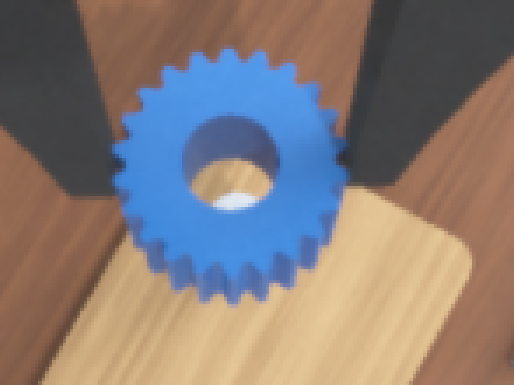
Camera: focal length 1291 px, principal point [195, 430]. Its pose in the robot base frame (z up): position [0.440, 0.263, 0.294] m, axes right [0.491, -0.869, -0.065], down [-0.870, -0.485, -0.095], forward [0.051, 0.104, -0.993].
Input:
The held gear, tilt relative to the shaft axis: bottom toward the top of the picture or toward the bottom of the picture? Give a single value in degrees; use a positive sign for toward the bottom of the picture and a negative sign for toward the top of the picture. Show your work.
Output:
Bottom at [231, 201]
10 mm back along its center line: [230, 176]
If it were straight, that would be at [228, 177]
The difference has a component of 1.5 px toward the top of the picture
At about 8.72 px/mm, that's 1.5 / 8.72 = 0.2 mm
Its top leans asin(0.2 / 10) = 1° that way, so its bottom points toward the bottom of the picture
Final answer: 1

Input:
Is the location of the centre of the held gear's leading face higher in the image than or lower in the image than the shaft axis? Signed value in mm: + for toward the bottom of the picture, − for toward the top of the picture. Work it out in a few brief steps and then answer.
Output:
Bottom at [231, 201], shaft at [237, 222]
Gap along the axis ≈ 27.7 mm
Pushed straight on, it lands at [239, 254]
Its miss has a component of 32.2 px toward the bottom of the picture
Scale that way ≈ 6.95 px/mm
Offset = 32.2 / 6.95 = 4.6 mm
Final answer: 4.6

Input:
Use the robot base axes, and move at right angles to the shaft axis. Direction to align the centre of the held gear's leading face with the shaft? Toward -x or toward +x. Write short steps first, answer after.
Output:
Move to the right ≈ -0.2 mm, along [0.49, -0.87, 0.00]
Move toward the bottom of the picture ≈ -4.6 mm, along [-0.87, -0.49, 0.00]
x: -0.2 × 0.49 + -4.6 × -0.87 = 3.9 mm
Final answer: +x

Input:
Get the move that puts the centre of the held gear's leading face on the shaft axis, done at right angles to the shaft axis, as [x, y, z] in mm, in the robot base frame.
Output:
[3.9, 2.5, 0.0]

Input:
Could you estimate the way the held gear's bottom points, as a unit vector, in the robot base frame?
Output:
[-0.03, 0.02, -1.00]

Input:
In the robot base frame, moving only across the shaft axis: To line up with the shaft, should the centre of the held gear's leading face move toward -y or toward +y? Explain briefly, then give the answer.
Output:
Move to the right ≈ -0.2 mm, along [0.49, -0.87, 0.00]
Move toward the bottom of the picture ≈ -4.6 mm, along [-0.87, -0.49, 0.00]
y: -0.2 × -0.87 + -4.6 × -0.49 = 2.4 mm
Final answer: +y

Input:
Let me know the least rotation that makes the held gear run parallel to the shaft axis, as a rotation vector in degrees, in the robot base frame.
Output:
[-1, -2, 0]

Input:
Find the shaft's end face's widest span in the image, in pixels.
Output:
62 px

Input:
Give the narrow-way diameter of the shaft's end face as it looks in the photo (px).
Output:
60 px

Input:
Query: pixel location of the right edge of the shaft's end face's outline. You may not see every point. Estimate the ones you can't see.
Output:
[268, 222]

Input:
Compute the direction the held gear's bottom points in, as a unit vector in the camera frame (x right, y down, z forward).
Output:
[0.04, 0.11, 0.99]

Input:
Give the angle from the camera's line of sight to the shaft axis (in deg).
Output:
15°
